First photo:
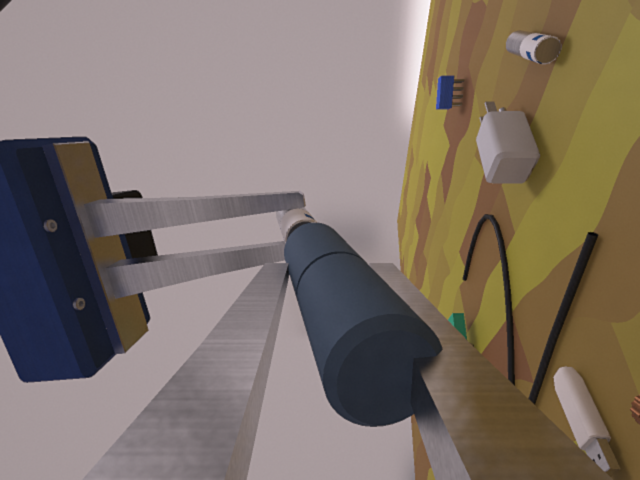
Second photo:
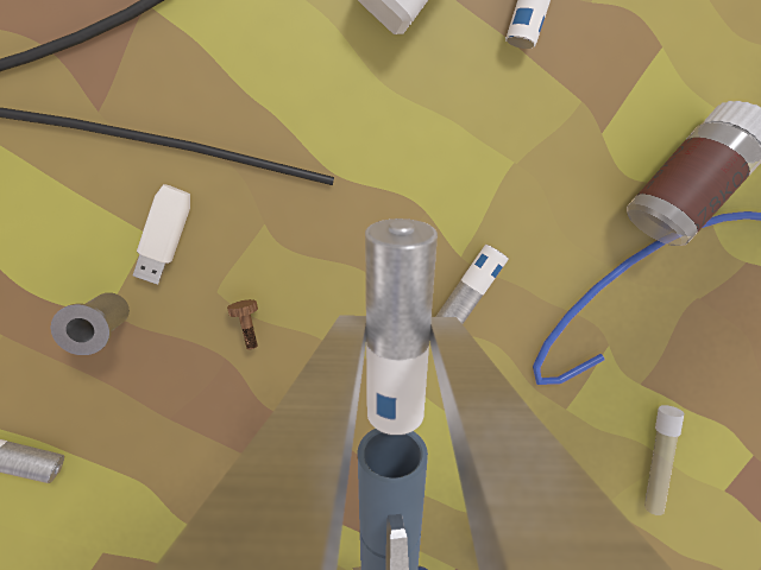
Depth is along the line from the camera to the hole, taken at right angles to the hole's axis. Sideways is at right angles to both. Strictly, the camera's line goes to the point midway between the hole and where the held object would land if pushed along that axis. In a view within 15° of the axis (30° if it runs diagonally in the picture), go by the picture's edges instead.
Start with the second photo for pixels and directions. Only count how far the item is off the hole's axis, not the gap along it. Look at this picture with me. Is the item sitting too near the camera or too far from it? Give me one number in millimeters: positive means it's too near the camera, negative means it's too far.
+0.6 mm
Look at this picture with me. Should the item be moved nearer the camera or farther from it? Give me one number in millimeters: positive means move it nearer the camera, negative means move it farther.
-0.6 mm
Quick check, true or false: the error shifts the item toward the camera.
True
